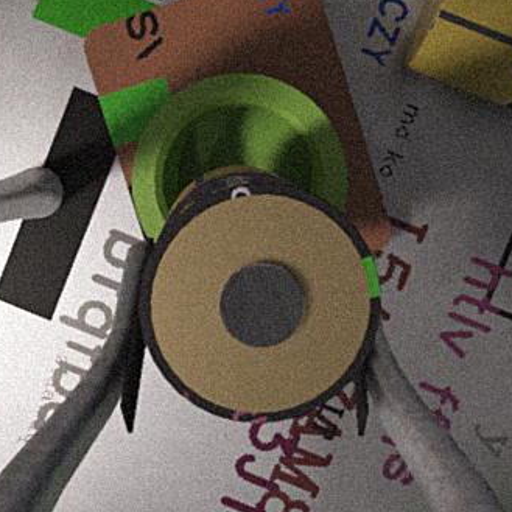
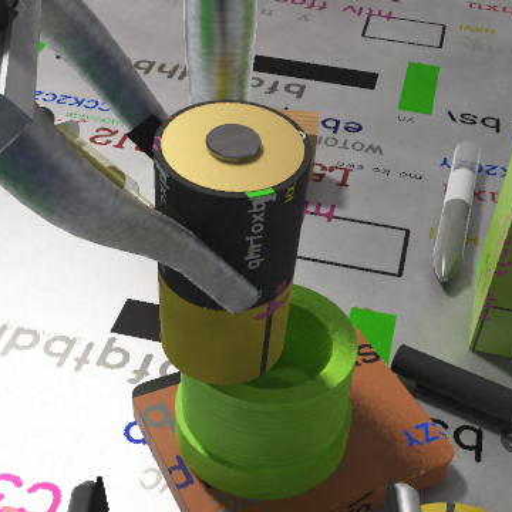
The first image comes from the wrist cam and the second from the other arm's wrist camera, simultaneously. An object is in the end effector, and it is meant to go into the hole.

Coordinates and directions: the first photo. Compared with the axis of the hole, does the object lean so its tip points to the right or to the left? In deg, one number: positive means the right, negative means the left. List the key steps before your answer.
Tip at (239, 239)
50 mm back along its center line: (255, 287)
If it were straight, that would be at (222, 289)
The difference has a component of 33.0 px to the right
At about 6.63 px/mm, that's 33.0 / 6.63 = 5.0 mm
Its tail end leans asin(5.0 / 50) = 6° that way, so its tip points to the left
Answer: -6

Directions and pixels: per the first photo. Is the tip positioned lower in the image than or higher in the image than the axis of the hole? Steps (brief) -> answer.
Tip at (239, 239), hole at (239, 181)
Gap along the axis ≈ 1.6 mm
Pushed straight in, it lands at (239, 238)
Its miss has a component of 57.0 px toward the bottom of the picture
Scale that way ≈ 4.46 px/mm
Offset = 57.0 / 4.46 = 12.8 mm
Answer: Lower

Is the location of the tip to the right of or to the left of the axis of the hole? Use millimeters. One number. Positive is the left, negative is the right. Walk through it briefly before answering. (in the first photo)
Tip at (239, 239), hole at (239, 181)
Gap along the axis ≈ 1.6 mm
Pushed straight in, it lands at (239, 238)
Its miss has a component of 0.4 px to the right
Scale that way ≈ 4.47 px/mm
Offset = 0.4 / 4.47 = 0.1 mm
Answer: -0.1

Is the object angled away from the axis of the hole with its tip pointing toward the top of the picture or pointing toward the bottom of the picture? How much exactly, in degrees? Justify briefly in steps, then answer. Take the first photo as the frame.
Tip at (239, 239)
50 mm back along its center line: (255, 287)
If it were straight, that would be at (222, 289)
The difference has a component of 2.6 px toward the top of the picture
At about 6.59 px/mm, that's 2.6 / 6.59 = 0.4 mm
Its tail end leans asin(0.4 / 50) = 0° that way
Answer: 0°

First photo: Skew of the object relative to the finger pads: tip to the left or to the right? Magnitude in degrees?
Left, 6°
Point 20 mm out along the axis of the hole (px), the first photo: (234, 188)
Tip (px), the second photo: (222, 336)
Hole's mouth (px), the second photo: (269, 337)
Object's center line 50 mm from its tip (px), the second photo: (230, 187)
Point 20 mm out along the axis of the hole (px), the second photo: (273, 280)
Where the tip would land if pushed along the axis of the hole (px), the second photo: (222, 341)

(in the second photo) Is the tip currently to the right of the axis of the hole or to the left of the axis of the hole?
Left

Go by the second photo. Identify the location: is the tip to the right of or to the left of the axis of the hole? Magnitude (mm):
Left, 12.6 mm
